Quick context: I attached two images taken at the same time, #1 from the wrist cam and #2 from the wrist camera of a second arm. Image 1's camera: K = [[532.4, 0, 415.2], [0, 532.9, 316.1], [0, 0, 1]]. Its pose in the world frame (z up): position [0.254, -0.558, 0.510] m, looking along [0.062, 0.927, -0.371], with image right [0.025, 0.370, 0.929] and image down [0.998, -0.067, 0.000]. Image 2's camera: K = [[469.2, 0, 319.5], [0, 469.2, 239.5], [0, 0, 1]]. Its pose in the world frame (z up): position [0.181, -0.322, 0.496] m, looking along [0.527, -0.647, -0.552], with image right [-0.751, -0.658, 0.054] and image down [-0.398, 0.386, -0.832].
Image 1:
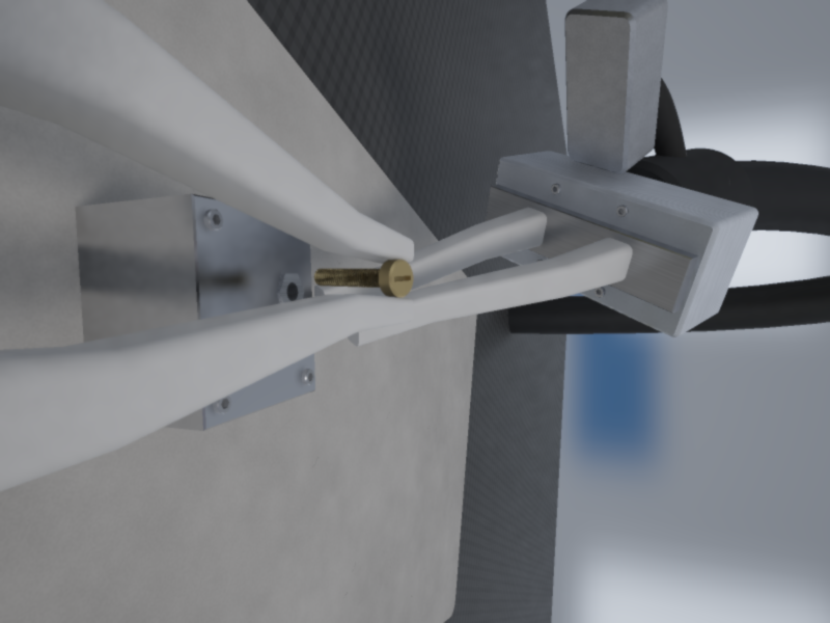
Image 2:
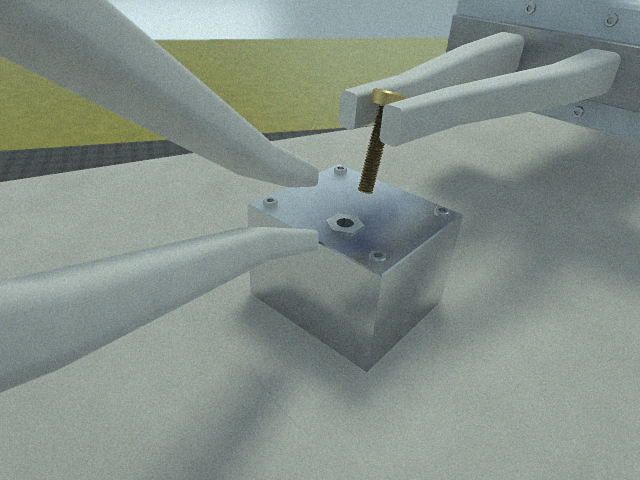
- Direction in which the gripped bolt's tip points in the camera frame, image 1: [-0.79, -0.06, 0.61]
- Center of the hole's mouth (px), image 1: [292, 292]
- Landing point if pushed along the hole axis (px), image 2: [361, 223]
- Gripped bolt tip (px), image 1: [320, 277]
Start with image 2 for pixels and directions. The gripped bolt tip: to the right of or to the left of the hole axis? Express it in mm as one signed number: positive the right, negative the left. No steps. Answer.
5.1
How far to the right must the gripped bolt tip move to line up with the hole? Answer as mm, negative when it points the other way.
-5.1
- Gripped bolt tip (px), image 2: [365, 191]
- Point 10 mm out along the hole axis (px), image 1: [321, 291]
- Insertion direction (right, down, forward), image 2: [-0.05, 0.83, 0.55]
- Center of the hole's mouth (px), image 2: [345, 222]
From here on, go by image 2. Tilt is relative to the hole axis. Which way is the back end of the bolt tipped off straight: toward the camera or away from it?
The back end is tipped away from the camera.
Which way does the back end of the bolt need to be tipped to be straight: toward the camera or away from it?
The back end needs to be tipped toward the camera.
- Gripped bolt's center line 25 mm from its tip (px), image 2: [385, 108]
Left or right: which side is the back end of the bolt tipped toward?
Right
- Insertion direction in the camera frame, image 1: [-0.93, 0.00, 0.37]
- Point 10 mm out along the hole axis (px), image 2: [347, 194]
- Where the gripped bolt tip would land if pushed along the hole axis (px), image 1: [285, 278]
